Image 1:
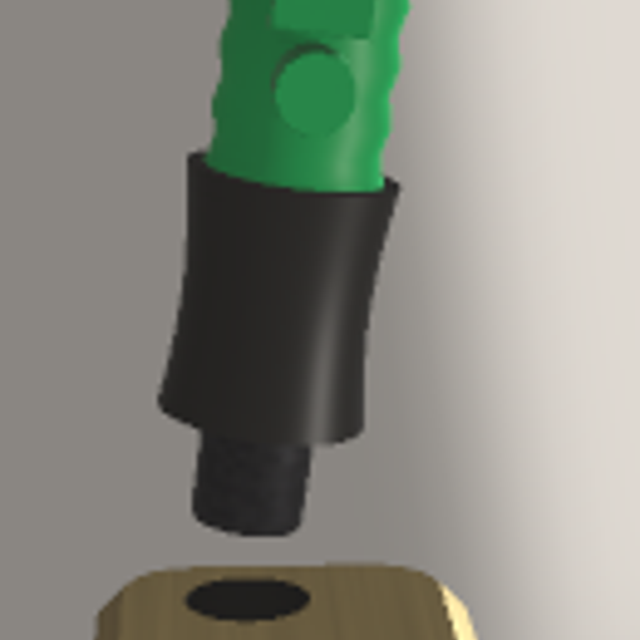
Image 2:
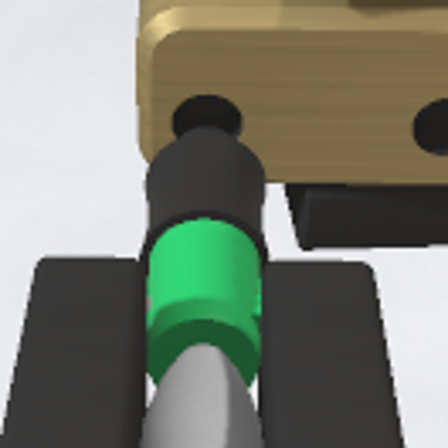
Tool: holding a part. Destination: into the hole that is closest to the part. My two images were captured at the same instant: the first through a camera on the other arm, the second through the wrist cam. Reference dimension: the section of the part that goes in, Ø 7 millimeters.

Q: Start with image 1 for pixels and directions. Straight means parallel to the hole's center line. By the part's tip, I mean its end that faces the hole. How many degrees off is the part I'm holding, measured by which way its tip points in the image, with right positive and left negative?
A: -8°

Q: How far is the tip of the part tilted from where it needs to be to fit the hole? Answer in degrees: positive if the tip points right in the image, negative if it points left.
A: -8°
